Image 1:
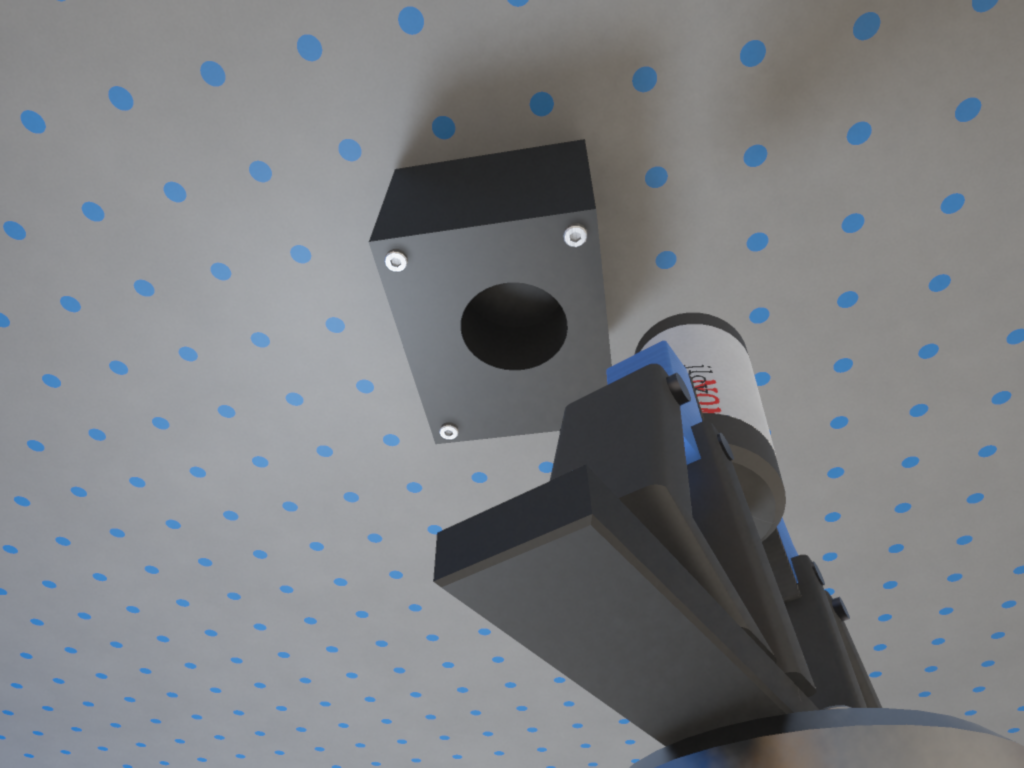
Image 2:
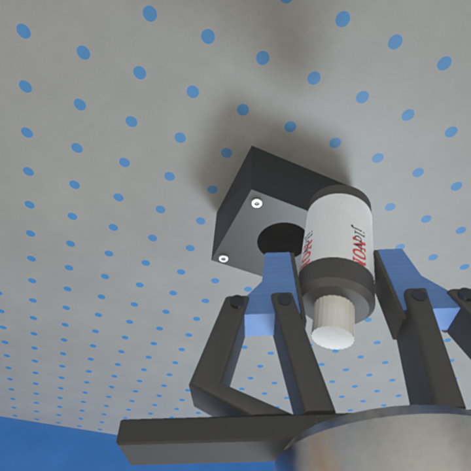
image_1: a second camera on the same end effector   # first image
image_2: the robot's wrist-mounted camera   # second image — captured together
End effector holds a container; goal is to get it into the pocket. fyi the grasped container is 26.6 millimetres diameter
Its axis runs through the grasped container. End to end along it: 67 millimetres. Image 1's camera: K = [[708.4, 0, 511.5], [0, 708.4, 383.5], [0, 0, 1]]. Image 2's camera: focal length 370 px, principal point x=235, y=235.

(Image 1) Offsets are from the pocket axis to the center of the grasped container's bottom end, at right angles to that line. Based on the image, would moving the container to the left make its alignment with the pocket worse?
No
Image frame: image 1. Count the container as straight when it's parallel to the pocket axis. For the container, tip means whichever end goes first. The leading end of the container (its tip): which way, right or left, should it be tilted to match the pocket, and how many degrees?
Left, 6°
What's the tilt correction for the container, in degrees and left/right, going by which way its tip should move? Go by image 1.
6° left
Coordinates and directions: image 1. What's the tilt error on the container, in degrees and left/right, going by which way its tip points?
6° right
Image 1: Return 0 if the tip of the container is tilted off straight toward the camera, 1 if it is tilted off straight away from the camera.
1
